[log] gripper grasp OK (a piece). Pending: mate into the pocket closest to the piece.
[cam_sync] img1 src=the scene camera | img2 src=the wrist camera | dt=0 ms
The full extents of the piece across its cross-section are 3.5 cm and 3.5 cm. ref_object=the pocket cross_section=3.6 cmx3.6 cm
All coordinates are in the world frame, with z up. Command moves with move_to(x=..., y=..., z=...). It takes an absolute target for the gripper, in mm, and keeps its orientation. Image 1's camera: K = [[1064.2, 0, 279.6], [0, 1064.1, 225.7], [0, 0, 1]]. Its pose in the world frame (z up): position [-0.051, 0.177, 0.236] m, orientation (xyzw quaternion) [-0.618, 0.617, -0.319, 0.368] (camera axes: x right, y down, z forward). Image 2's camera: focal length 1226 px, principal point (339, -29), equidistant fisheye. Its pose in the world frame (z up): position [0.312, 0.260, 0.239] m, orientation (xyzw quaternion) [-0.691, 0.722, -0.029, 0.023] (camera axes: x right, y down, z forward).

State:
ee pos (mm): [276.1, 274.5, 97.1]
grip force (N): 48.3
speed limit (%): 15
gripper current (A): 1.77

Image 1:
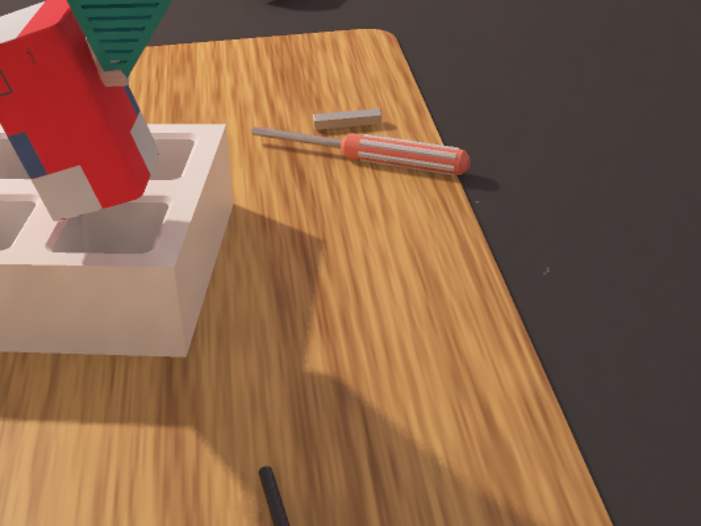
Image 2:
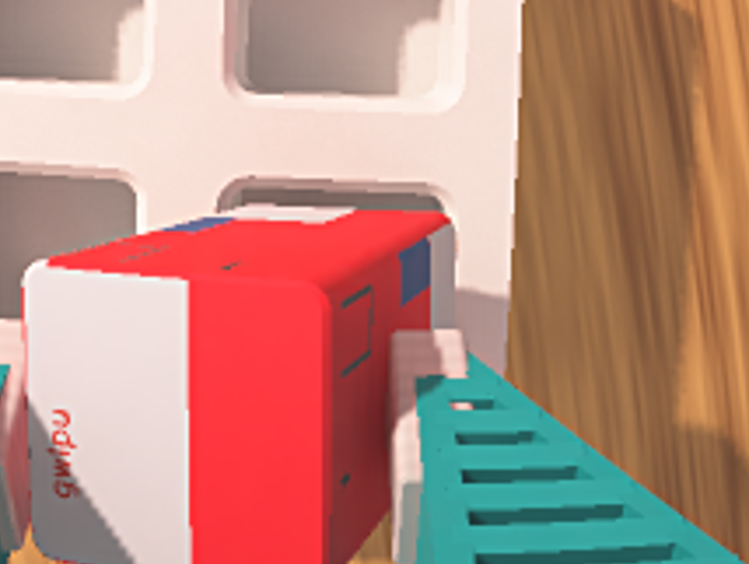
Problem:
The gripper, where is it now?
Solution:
[276.1, 274.5, 97.1]
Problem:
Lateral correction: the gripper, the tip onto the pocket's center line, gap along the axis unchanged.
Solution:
move_to(x=276.6, y=275.8, z=97.1)
